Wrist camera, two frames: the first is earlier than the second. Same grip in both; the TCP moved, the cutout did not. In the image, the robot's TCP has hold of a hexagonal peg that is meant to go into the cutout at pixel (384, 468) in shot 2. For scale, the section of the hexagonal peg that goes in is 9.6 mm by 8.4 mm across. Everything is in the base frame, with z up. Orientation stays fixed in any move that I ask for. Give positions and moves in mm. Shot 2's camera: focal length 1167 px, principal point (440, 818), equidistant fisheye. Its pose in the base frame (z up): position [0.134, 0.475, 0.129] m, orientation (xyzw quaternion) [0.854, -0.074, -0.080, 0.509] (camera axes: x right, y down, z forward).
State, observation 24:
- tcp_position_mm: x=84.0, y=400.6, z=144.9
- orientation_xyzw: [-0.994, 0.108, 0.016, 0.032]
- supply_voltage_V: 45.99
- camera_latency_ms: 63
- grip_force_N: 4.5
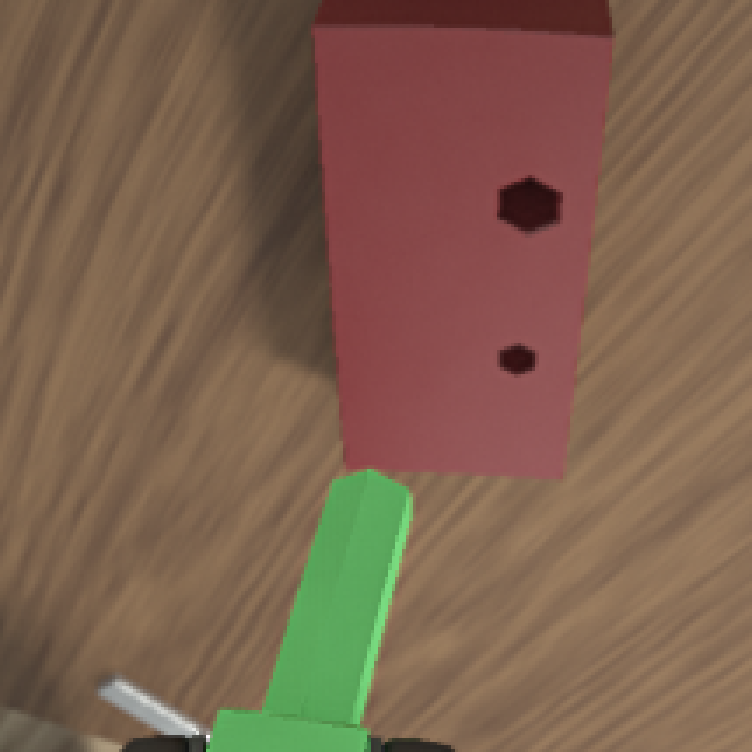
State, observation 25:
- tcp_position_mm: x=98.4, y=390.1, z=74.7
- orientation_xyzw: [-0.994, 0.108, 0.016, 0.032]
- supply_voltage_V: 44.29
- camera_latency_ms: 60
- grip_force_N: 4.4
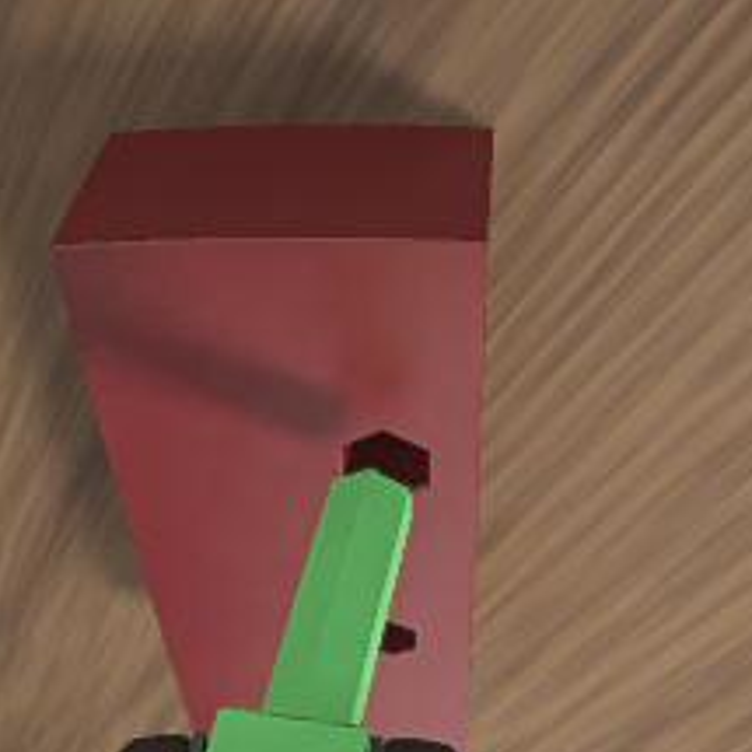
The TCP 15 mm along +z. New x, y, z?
x=98.4, y=390.1, z=89.7
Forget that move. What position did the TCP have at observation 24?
x=84.0, y=400.6, z=144.9
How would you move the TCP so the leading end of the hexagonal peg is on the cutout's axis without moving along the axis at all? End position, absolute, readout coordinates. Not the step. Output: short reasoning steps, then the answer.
Now at x=98.4, y=390.1, z=74.7
Move by x=-0.5, y=-3.8, z=0.0
x: 98.4 - 0.5 = 97.9
y: 390.1 - 3.8 = 386.3
z: 74.7 + 0.0 = 74.7
=> x=97.9, y=386.3, z=74.7
